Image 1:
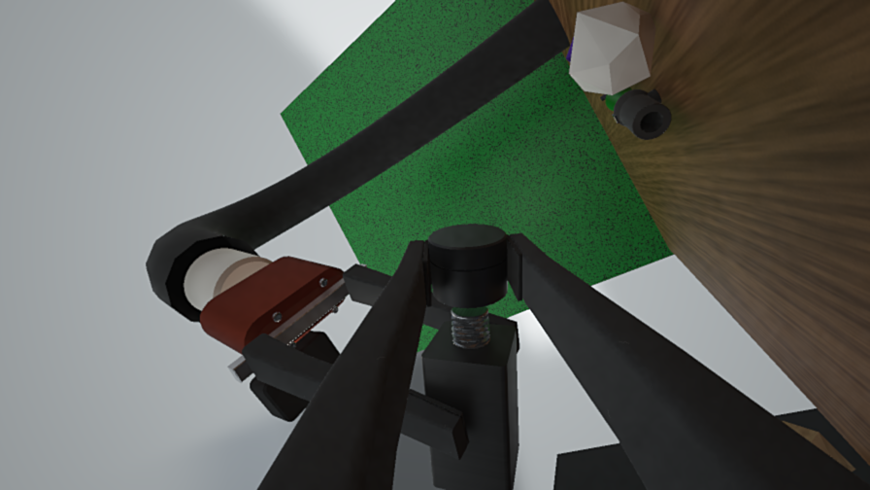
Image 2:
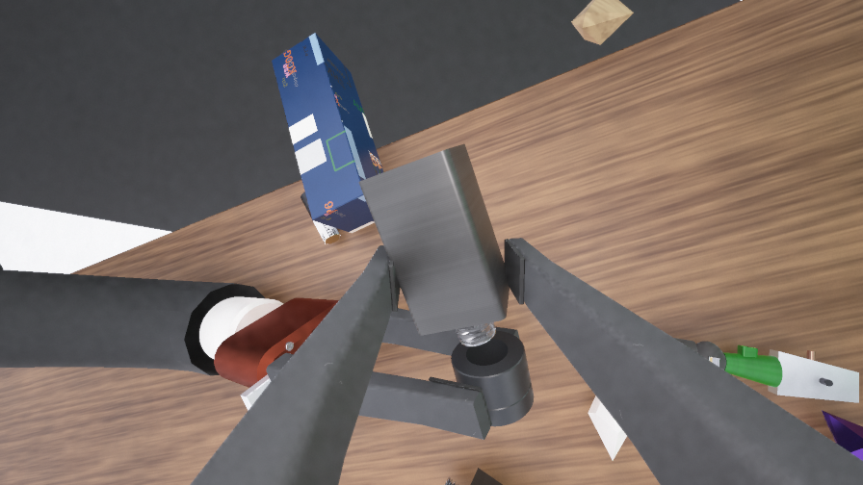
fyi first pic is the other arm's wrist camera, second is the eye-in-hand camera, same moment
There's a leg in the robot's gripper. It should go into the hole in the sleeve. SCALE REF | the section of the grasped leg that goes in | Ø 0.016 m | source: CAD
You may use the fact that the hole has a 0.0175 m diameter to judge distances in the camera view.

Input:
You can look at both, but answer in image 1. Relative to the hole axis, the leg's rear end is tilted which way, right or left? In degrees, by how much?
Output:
0°
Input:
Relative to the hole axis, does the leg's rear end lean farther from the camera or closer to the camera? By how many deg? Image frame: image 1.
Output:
closer, 7°
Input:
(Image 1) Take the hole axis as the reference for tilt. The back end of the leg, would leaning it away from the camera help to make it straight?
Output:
Yes
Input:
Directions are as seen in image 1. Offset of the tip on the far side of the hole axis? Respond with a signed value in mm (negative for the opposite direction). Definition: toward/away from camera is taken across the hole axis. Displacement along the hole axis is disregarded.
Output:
-2.0
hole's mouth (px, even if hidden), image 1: [469, 290]
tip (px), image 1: [469, 309]
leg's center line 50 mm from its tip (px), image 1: [475, 416]
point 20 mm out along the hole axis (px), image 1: [472, 332]
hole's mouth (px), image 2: [486, 351]
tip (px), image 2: [478, 335]
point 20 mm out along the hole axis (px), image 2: [476, 308]
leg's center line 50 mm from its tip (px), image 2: [437, 222]
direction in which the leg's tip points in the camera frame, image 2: [0.34, 0.92, 0.20]
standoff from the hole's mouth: 7.7 mm
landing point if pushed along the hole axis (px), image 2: [481, 351]
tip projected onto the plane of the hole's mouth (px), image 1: [468, 292]
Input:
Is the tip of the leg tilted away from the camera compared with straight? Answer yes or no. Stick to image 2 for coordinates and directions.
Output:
no
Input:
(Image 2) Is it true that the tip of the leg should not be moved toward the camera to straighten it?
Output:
Yes
